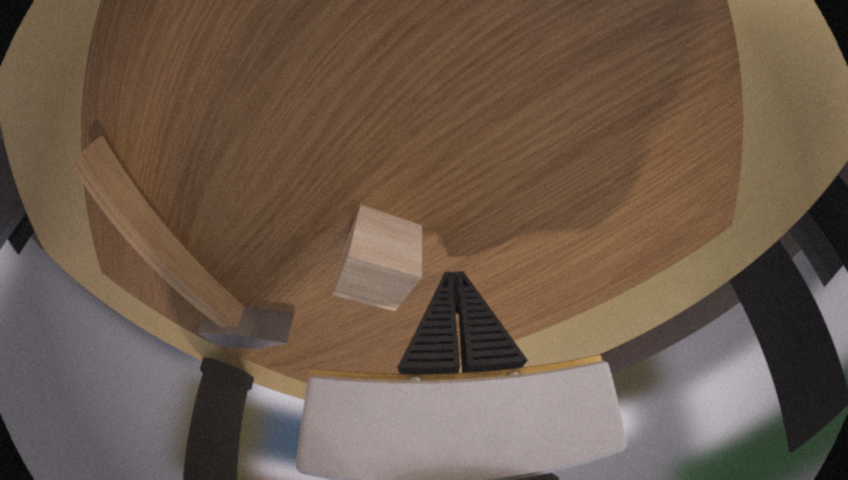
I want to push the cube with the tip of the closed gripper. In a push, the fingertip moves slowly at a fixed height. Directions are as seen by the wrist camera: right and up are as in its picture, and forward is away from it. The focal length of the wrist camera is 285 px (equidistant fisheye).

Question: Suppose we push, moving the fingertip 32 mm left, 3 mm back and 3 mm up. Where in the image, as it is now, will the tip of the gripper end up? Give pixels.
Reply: [385, 271]

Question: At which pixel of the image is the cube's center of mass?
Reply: [377, 259]

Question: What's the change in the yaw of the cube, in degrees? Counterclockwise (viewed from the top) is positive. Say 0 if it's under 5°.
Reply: -43
